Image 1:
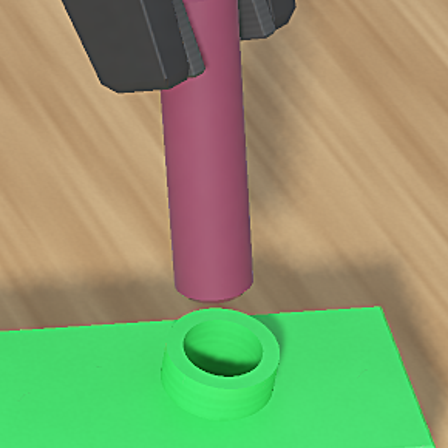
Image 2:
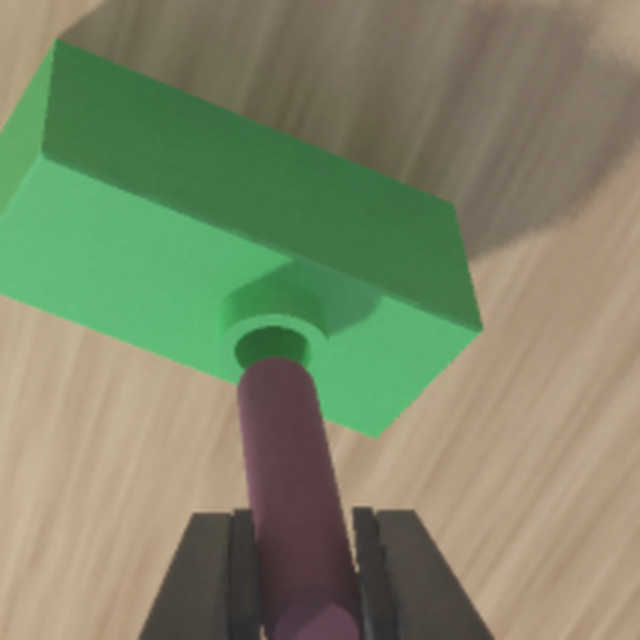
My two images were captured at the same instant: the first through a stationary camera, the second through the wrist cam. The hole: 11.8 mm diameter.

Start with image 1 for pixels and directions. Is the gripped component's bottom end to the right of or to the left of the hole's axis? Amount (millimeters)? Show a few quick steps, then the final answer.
Tip at [214, 288], hole at [223, 348]
Gap along the axis ≈ 9.4 mm
Pushed straight in, it lands at [205, 334]
Its miss has a component of 19.6 px to the left
Scale that way ≈ 6.85 px/mm
Offset = 19.6 / 6.85 = 2.9 mm
Answer: left, 2.9 mm
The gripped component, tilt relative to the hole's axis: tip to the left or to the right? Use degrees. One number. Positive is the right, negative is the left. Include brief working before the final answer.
Tip at [214, 288]
30 mm back along its center line: [201, 97]
If it were straight, that would be at [244, 128]
The difference has a component of 47.8 px to the left
At about 7.31 px/mm, that's 47.8 / 7.31 = 6.5 mm
Its rear end leans asin(6.5 / 30) = 13° that way, so its tip points to the right
Answer: +13
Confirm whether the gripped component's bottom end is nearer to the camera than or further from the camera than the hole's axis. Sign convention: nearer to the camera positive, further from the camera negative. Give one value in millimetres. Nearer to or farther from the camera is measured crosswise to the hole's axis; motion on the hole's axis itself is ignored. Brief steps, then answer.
Image 1: tip at [214, 288], hole at [223, 348]
Image 2: tip at [275, 388], hole at [273, 352]
Let g be the gap along the axis, d the offset away from image 1's camera, and s the offset to the right in image 1
s ≈ -2.9 mm
In image 1 it looks 8.2 mm out along the axis: 0.72 g + 0.69 d = 8.2
In image 2 it looks 4.8 mm out along the axis: 0.76 g - 0.39 d + 0.52 s = 4.8
Solving: g = 9.4 mm, d = 2.1 mm
Answer: -2.1
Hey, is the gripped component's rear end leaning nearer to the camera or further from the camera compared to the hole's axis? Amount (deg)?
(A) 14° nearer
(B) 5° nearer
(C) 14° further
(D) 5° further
C
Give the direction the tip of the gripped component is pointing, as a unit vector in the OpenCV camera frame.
[0.10, 0.86, 0.50]
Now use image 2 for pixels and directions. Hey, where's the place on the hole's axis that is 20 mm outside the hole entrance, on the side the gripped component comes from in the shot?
[281, 468]
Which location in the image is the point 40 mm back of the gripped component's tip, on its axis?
[308, 586]
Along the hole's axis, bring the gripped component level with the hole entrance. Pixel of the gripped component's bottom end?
[272, 336]
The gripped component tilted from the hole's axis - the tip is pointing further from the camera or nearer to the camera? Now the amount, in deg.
further, 18°
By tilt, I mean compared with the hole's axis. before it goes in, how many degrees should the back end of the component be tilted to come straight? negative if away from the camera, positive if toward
-18°
